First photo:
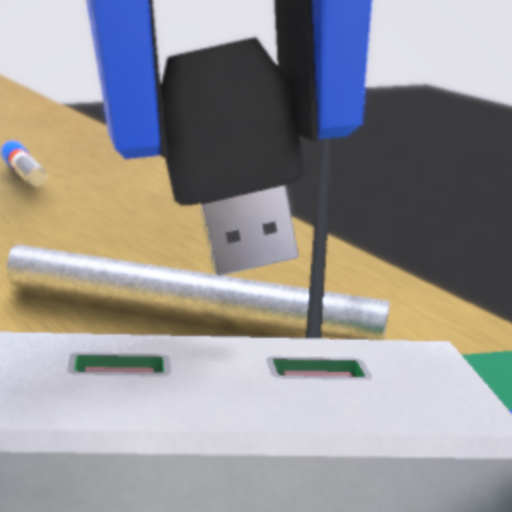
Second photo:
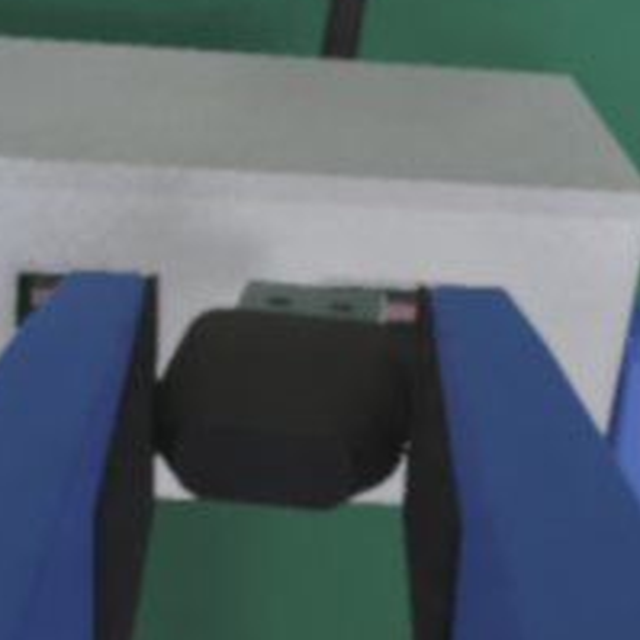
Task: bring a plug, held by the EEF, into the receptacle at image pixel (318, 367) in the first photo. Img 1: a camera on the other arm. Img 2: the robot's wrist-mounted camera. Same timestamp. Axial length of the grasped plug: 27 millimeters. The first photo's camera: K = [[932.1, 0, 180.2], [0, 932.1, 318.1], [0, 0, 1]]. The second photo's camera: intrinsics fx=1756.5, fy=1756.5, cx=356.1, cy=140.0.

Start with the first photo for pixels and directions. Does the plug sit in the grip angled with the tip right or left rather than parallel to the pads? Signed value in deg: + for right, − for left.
+7

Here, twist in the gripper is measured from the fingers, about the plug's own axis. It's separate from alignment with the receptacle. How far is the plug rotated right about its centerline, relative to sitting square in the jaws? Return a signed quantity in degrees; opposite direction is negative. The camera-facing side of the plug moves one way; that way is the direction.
-1

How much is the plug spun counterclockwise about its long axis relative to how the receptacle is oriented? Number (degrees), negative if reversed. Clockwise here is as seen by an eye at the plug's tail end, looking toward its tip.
+3

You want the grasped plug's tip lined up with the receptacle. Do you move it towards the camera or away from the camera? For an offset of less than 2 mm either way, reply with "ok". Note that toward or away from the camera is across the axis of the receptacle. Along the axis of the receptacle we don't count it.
towards

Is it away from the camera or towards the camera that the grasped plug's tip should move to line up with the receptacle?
towards

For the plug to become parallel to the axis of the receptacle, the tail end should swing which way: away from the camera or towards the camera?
towards

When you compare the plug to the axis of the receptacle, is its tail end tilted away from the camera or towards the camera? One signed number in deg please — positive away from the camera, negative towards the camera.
+4

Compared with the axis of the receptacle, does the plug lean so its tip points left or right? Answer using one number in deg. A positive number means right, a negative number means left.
+15
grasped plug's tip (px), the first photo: [255, 264]
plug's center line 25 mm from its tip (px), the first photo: [215, 66]
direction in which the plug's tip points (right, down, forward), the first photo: [0.21, 0.95, 0.24]
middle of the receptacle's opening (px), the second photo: [385, 316]
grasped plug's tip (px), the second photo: [315, 314]
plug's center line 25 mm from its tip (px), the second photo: [268, 452]
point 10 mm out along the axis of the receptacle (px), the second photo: [405, 376]
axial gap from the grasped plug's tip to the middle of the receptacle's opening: 11.6 mm
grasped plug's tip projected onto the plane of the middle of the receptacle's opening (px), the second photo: [298, 247]
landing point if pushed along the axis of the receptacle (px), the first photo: [248, 348]

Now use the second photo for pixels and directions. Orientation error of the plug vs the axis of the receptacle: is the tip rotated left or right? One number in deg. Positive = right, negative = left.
+11

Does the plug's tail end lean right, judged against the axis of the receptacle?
no
